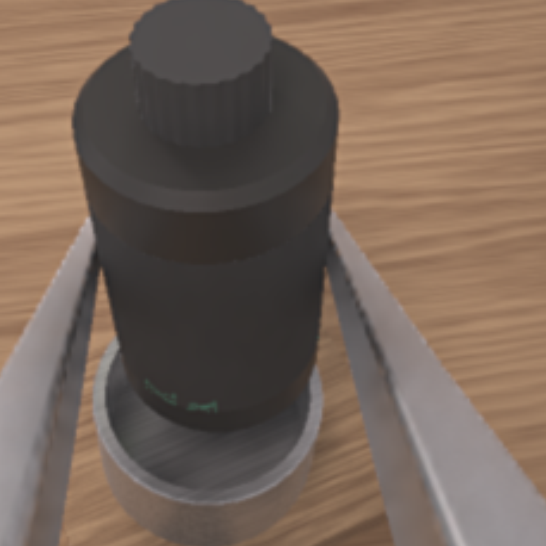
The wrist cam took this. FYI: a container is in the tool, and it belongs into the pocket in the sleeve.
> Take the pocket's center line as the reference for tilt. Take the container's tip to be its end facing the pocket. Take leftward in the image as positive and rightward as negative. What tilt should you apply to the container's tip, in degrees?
3°
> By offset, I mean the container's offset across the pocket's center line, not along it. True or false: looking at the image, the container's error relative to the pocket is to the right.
True
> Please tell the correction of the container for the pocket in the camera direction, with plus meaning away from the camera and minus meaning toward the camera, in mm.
-7.3 mm
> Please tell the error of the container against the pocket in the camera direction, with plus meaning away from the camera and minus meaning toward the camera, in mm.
+7.3 mm
